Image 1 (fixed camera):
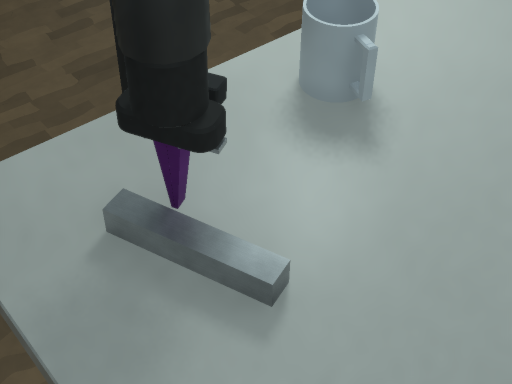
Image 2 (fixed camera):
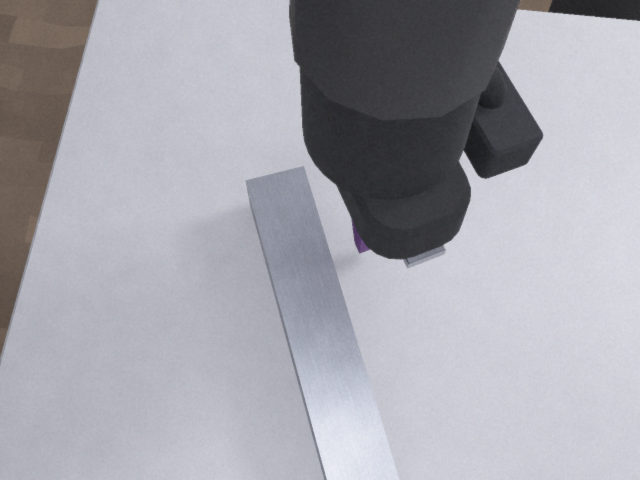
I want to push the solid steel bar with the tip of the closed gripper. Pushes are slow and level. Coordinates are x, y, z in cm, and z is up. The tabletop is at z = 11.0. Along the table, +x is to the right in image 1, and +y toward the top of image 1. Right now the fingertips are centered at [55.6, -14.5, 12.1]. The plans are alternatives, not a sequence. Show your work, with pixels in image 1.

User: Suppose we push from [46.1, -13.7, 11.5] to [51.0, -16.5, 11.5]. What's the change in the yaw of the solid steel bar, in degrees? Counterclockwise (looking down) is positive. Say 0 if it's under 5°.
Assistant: Center of mass: [194, 245]
Path: [83, 202] to [129, 223]
The line of the push goes through the center of mass.
That leaves almost no lever to turn it.
Answer: 0

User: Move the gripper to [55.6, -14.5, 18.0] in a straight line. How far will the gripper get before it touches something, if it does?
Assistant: Path of the gripper's tip: [178, 203] to [174, 159]
Height above the table: 1.1 cm to 7.0 cm
Nothing is in the way.
Answer: All the way

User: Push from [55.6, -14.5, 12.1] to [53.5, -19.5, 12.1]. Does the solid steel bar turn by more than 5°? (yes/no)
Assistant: Center of mass: [194, 245]
Path: [178, 203] to [151, 242]
Looking along the push, its line passes 4.0 cm right of the center of mass.
Pushing on the right turns it counterclockwise.
Answer: yes

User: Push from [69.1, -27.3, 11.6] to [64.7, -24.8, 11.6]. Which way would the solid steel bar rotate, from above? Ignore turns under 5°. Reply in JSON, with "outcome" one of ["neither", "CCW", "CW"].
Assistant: Center of mass: [194, 245]
Path: [324, 313] to [272, 290]
Looking along the push, its line passes 0.4 cm left of the center of mass.
That leaves almost no lever to turn it.
Answer: {"outcome": "neither"}

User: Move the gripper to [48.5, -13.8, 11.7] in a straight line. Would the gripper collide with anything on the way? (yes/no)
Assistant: Path of the gripper's tip: [178, 203] to [106, 201]
Height above the table: 1.1 cm to 0.7 cm
After 3.7 cm, a finger hits the solid steel bar at [129, 190].
Answer: yes

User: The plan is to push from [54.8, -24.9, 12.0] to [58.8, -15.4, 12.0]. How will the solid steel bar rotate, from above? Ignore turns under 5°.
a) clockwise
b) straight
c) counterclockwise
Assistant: Center of mass: [194, 245]
Path: [161, 288] to [210, 211]
Looking along the push, its line passes 0.7 cm left of the center of mass.
Pushing on the left turns it clockwise.
Answer: a
